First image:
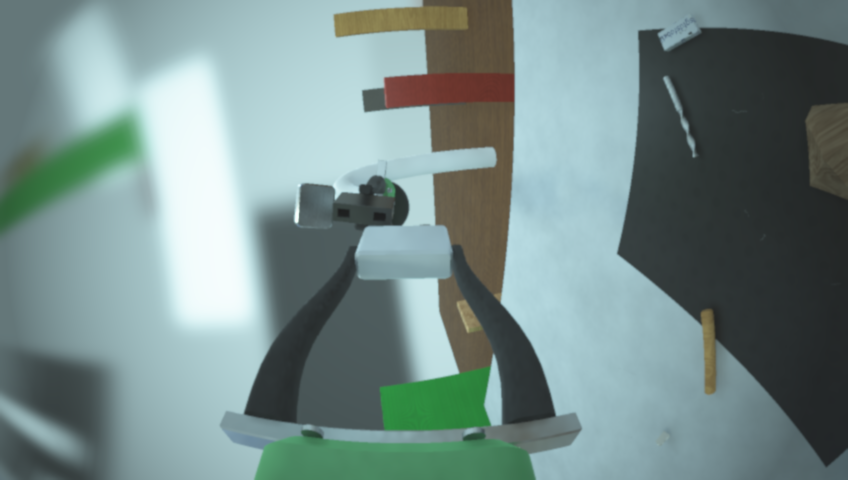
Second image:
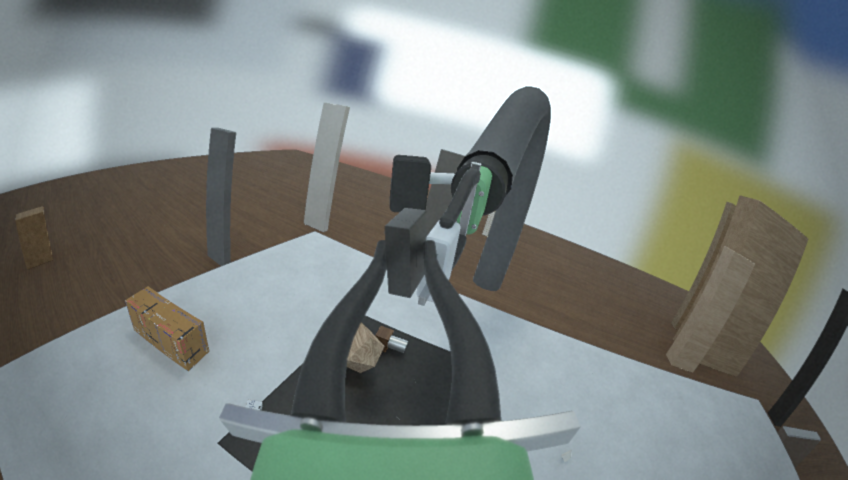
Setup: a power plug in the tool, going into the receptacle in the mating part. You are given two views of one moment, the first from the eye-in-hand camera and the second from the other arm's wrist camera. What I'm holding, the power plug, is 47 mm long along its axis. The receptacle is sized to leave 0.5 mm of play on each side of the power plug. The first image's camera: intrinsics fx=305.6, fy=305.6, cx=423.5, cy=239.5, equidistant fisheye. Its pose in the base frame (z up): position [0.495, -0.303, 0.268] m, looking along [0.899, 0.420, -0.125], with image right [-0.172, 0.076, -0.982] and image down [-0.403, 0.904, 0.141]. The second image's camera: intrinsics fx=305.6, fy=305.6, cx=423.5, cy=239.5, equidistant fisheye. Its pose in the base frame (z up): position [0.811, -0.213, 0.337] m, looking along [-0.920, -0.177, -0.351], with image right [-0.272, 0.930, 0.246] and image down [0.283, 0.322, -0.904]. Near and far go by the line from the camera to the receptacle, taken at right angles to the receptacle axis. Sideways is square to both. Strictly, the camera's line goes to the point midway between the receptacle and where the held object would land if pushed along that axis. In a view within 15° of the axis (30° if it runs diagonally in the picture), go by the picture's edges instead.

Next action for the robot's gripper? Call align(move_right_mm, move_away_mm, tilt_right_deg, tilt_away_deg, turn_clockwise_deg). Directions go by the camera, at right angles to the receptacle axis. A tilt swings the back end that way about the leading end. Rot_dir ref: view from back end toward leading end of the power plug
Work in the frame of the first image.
align(-27.7, -0.3, 0, 0, 8)

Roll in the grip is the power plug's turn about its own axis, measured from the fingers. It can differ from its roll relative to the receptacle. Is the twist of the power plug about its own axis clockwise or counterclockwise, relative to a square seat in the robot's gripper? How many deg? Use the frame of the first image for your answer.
0.0°
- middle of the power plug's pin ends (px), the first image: (406,227)
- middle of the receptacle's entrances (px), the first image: (361,215)
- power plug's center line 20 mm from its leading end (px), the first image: (405,241)
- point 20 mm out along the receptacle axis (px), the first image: (355,227)
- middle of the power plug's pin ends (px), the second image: (423,286)
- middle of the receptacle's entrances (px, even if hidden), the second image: (415,241)
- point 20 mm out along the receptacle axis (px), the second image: (427,227)
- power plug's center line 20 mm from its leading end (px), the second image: (433,269)
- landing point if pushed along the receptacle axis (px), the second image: (423,287)
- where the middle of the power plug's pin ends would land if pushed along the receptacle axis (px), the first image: (406,226)
